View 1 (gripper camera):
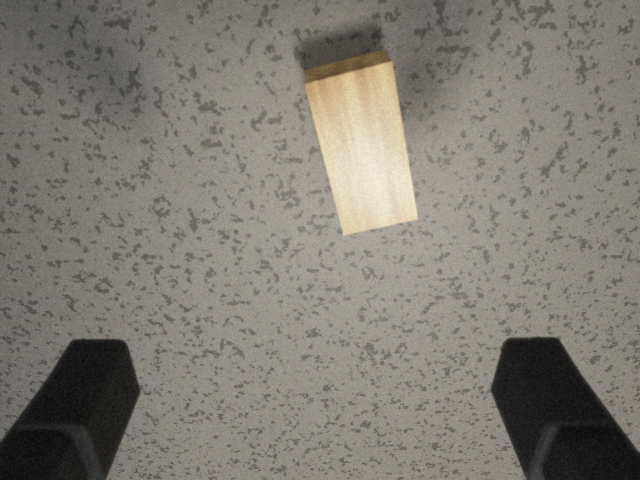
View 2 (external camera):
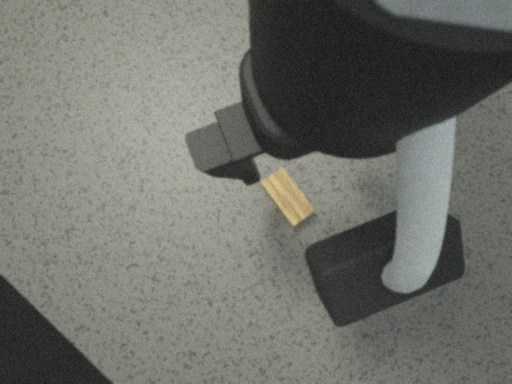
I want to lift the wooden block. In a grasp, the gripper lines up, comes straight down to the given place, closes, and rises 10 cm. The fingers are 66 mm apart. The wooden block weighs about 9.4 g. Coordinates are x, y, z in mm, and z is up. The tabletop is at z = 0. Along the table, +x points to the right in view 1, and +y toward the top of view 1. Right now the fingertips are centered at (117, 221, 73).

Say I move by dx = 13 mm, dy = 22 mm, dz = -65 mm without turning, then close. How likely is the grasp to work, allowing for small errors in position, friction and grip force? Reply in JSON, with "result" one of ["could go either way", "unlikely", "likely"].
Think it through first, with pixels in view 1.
Open fingertips: (244, 133) and (483, 133)
Their height above the table: 8 mm
Way in: clear.
The fingers overlap it by 9 mm from their tips.
Width at the pads: 24 mm
Once gripped, the pads press on it head-on.
Weight: about 9.4 g
Center of mass: (362, 146), 3 mm horizontally from the middle of where it's gripped
The pads can hold that.
Answer: {"result": "likely"}

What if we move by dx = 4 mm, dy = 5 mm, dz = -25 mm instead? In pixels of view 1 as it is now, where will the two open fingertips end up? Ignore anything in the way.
(184, 264) and (481, 263)

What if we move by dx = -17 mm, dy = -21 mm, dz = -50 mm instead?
(144, 291) and (368, 290)

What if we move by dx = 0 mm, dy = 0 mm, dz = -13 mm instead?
(155, 321) and (475, 319)

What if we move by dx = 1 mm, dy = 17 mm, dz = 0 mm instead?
(118, 291) and (520, 290)
